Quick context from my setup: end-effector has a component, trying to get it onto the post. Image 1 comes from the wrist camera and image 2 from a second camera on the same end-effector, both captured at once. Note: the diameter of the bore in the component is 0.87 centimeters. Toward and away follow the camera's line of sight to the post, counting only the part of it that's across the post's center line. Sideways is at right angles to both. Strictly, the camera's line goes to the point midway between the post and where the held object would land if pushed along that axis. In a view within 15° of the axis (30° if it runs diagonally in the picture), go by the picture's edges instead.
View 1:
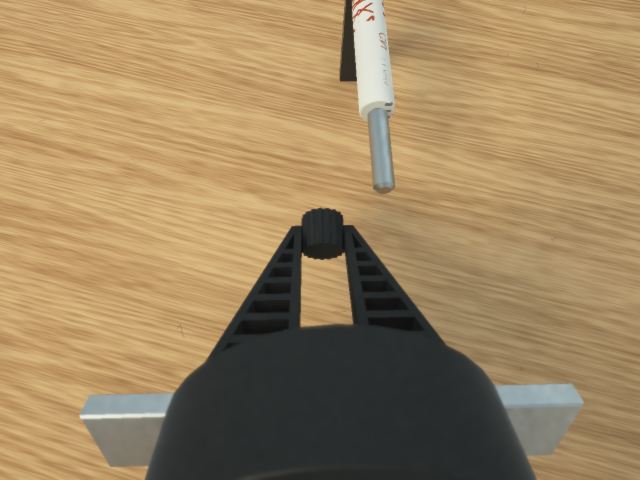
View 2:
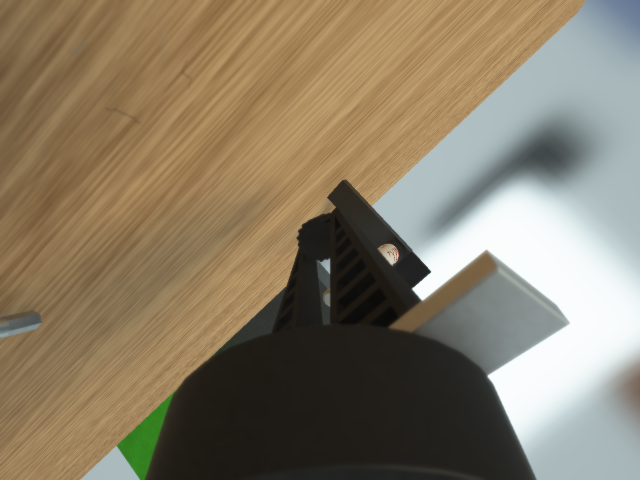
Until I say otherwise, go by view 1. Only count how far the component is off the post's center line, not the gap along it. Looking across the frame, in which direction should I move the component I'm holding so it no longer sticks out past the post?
To the right.

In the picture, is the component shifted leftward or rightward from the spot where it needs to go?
It's shifted leftward.

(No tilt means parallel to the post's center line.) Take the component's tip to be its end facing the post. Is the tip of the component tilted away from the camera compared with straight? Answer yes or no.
yes

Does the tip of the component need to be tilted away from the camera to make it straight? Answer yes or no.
no

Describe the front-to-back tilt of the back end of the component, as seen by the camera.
Leaning toward the camera

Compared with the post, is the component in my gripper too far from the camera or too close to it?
It's too far from the camera.
